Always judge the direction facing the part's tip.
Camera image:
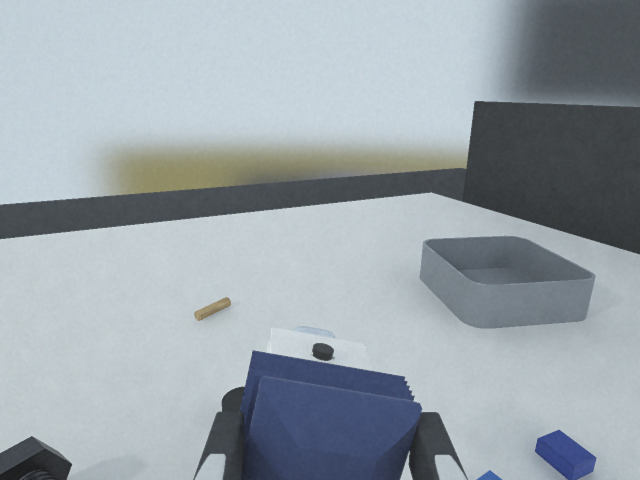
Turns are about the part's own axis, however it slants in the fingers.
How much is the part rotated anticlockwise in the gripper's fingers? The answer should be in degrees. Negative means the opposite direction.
12
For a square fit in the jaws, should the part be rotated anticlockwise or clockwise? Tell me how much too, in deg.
clockwise, 12°
